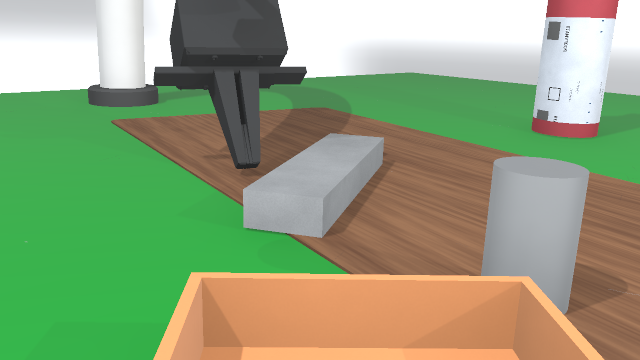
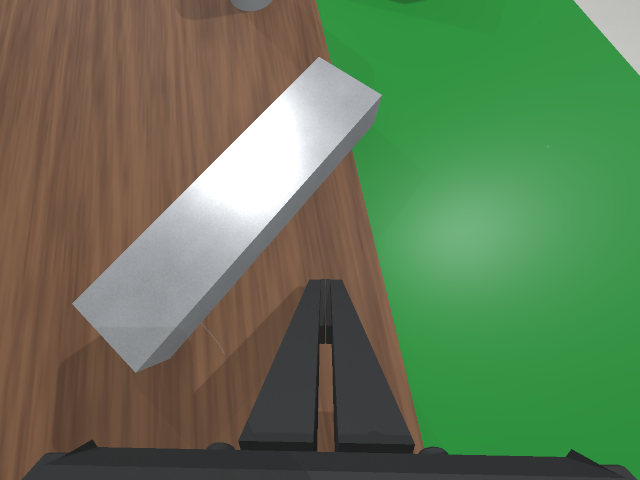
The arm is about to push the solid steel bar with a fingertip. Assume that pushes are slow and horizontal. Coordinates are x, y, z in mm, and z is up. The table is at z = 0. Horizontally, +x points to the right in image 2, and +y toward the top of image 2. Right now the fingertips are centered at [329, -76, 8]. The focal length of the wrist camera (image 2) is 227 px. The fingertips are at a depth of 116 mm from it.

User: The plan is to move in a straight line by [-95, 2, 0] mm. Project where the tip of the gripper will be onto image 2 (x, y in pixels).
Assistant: [143, 283]

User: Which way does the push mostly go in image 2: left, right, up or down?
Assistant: left

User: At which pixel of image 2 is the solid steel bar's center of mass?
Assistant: [249, 198]

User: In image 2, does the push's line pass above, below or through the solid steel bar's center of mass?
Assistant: Below it

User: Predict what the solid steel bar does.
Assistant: It slides, and turns clockwise by about 20° (seen from above).

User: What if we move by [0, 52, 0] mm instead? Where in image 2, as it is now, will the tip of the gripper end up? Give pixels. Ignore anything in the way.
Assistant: [325, 192]

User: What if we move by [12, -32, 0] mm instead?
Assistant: [350, 356]
